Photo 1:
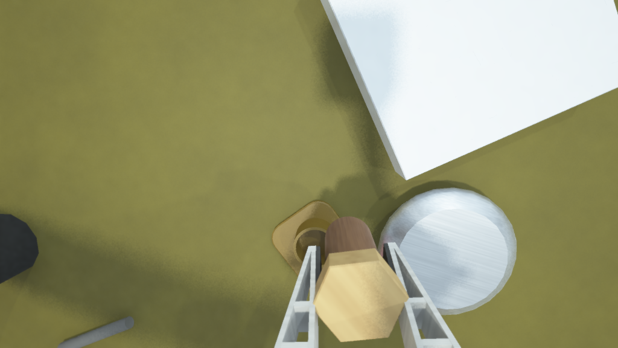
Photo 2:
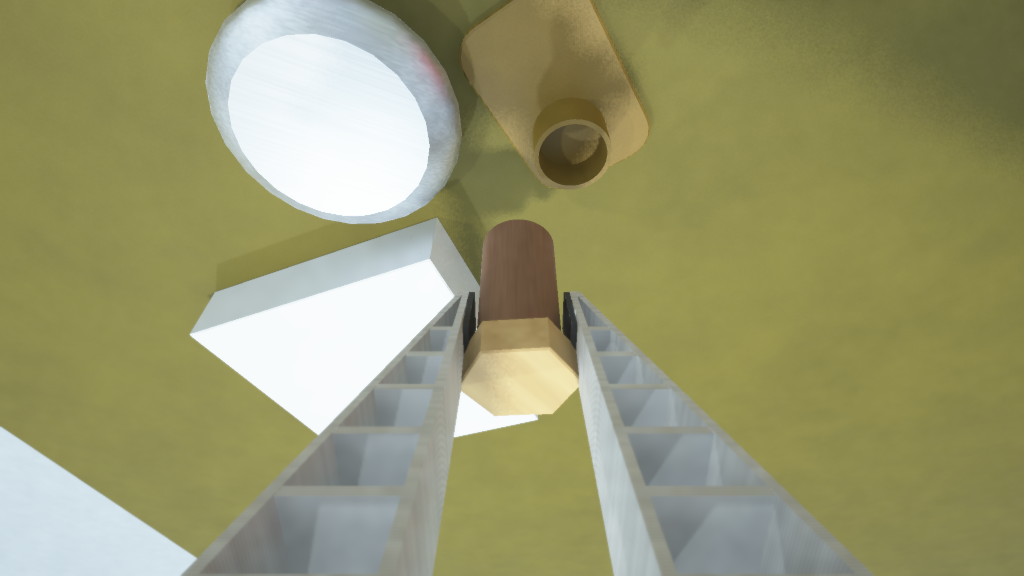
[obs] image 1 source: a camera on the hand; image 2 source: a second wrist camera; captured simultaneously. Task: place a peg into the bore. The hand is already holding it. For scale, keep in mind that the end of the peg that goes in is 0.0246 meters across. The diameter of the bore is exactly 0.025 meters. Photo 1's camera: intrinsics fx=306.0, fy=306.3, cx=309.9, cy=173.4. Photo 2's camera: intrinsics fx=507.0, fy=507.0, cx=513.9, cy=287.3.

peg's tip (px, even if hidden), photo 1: (347, 237)
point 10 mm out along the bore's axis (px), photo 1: (314, 255)
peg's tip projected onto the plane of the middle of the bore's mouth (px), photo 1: (344, 219)
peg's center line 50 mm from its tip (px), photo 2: (519, 357)
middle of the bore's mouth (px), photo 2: (572, 156)
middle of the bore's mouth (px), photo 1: (315, 248)
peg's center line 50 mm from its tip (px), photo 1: (357, 288)
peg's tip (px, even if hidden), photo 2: (518, 244)
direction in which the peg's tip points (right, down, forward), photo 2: [0.00, -0.70, 0.72]
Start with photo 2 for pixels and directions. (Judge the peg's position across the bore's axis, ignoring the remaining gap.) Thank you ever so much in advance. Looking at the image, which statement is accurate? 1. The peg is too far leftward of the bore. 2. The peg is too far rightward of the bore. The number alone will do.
1
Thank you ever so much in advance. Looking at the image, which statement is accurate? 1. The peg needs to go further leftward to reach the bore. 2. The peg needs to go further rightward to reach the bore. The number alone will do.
2
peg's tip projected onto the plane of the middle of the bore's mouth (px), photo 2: (517, 198)
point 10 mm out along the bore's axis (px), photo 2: (575, 170)
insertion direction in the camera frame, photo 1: [0.05, -0.19, 0.98]
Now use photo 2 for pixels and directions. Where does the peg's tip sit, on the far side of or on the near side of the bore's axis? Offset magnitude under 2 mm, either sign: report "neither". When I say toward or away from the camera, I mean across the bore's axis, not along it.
far side
